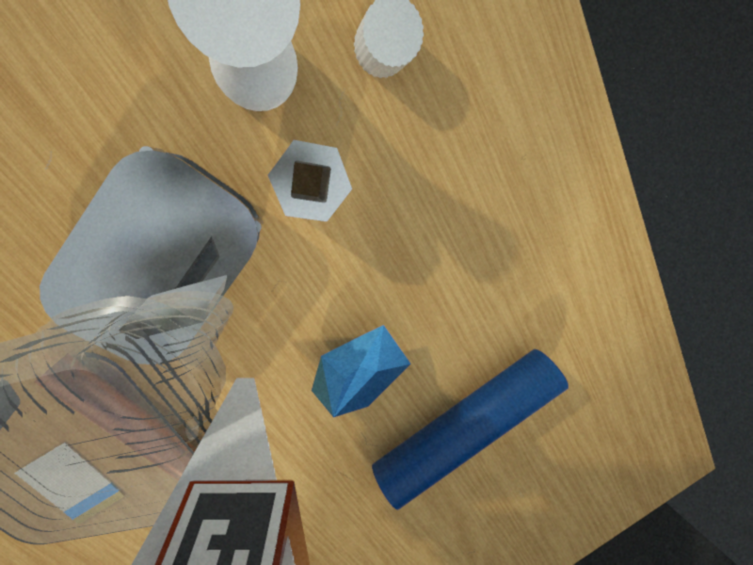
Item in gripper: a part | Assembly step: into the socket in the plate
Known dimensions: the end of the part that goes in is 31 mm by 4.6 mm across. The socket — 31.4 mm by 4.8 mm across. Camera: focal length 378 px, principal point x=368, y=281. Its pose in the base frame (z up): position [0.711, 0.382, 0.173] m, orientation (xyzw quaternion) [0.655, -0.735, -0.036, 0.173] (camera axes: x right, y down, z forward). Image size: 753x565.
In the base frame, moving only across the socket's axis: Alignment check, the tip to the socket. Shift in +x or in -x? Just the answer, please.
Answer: +x
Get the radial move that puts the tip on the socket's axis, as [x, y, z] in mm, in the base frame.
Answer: [0.9, 2.2, 0.0]
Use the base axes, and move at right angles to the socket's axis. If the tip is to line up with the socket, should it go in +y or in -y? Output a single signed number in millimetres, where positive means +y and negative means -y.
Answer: +2.2
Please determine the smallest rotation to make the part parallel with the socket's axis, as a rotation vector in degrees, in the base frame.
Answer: [13, 13, 0]
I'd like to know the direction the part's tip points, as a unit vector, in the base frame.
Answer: [0.23, -0.22, -0.95]
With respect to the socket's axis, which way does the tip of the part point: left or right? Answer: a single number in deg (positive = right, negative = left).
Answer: +12
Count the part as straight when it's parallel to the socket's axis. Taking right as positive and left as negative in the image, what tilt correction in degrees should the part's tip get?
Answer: -12°
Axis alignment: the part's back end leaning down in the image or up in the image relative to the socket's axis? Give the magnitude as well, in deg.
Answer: down, 14°
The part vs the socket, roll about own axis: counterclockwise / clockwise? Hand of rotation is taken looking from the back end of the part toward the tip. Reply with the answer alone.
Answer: clockwise
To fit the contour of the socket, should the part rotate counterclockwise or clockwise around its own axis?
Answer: counterclockwise
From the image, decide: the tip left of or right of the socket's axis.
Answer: right
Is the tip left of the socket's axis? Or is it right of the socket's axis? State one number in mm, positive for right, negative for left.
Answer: +2.3
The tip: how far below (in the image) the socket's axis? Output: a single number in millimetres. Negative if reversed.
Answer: +0.8
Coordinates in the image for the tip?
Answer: x=191, y=290
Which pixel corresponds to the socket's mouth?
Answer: x=194, y=277
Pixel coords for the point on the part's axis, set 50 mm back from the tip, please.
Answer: x=108, y=400
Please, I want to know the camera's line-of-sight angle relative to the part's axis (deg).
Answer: 40°
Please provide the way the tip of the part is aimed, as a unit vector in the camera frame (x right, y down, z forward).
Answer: [0.00, -0.51, 0.86]
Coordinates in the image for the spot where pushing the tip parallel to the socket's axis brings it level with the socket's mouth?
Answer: x=200, y=278
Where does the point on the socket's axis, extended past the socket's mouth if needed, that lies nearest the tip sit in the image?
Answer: x=184, y=288
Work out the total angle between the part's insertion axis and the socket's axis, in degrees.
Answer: 19°
